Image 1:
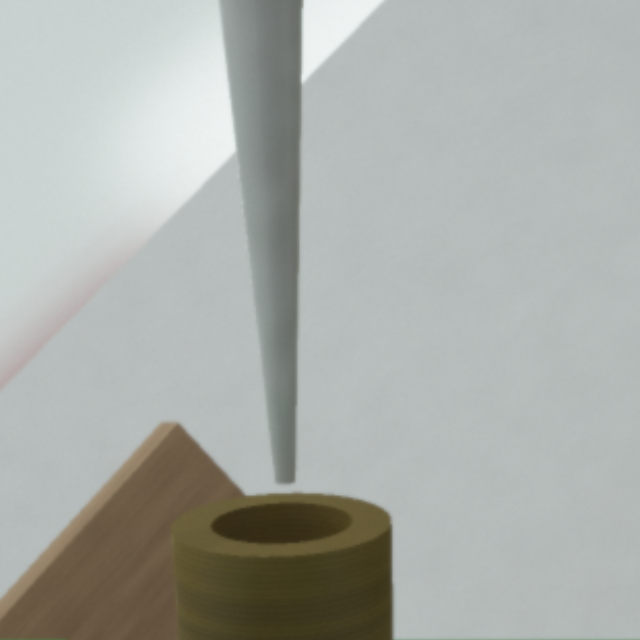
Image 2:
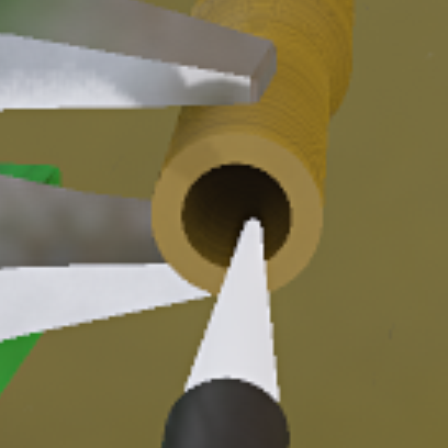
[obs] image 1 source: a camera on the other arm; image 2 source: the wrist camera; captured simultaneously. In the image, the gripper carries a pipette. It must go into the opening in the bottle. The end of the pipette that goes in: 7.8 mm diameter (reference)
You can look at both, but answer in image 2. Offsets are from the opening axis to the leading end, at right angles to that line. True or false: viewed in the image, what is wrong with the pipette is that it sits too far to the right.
True

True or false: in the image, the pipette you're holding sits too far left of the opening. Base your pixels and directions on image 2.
False

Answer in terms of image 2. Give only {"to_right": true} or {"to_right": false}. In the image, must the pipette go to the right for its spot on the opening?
{"to_right": false}
